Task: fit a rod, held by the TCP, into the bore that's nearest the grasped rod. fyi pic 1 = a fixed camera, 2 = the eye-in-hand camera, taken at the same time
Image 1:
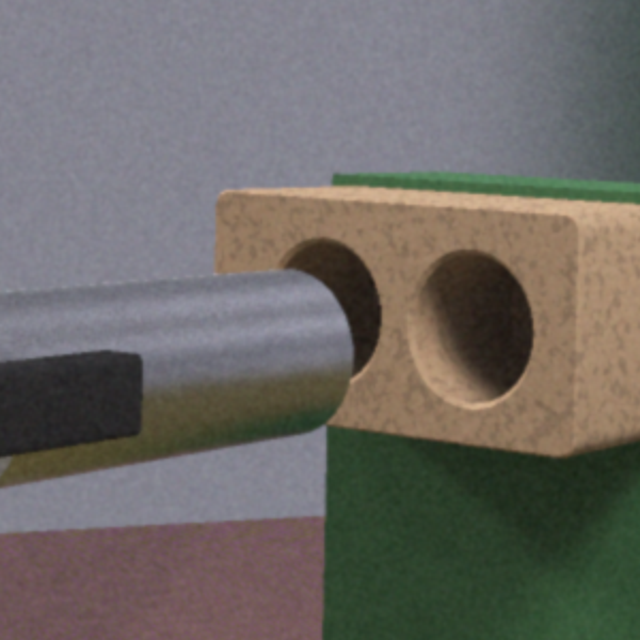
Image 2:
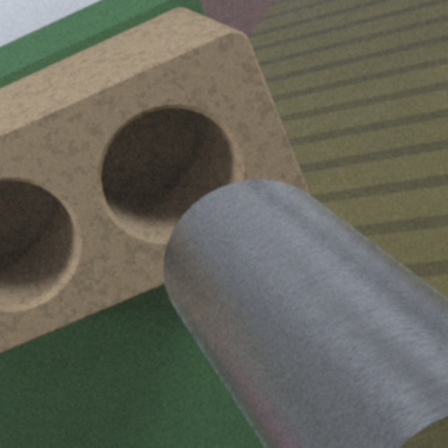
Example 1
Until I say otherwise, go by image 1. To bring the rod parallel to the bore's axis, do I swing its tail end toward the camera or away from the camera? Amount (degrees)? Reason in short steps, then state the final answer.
If it were straight, the rod would be seen about 43° from end-on
It's seen about 43° from end-on
Its tail end leans 43 - 43 = 0°
Final answer: 0°

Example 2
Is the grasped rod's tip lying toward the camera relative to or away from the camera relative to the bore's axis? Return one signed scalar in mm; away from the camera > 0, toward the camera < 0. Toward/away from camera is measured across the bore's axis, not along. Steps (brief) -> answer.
Image 1: leading end at (289, 352), bore at (469, 329)
Image 2: leading end at (251, 263), bore at (170, 175)
Let g be the gap along the axis, d the offset away from image 1's camera, and s the offset downward in image 1
s ≈ 0.0 mm
In image 1 it looks 32.3 mm out along the axis: 0.62 g + 0.79 d = 32.3
In image 2 it looks -0.1 mm across the axis (right is positive): -0.99 d - 0.14 s = -0.1
Solving: g = 52.0 mm, d = 0.1 mm
Final answer: 0.1

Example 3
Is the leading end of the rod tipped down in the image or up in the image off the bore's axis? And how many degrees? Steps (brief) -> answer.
Leading end at (289, 352)
30 mm back along its center line: (164, 368)
If it were straight, that would be at (164, 368)
The difference has a component of 0.0 px up in the image
At about 6.0 px/mm, that's 0.0 / 6.0 = 0.0 mm
Its tail end leans asin(0.0 / 30) = 0° that way
Final answer: 0°
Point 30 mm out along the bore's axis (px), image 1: (371, 341)
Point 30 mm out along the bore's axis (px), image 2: (212, 220)
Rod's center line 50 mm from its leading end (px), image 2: (396, 418)
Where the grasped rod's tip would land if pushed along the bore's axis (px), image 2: (170, 175)
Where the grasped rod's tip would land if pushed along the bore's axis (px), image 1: (469, 329)

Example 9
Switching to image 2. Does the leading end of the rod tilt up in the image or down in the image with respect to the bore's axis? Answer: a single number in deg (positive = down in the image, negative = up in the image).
0

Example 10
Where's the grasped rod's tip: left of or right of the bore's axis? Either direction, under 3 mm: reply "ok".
ok

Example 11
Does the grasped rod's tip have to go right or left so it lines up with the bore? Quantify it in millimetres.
Right, 0.1 mm
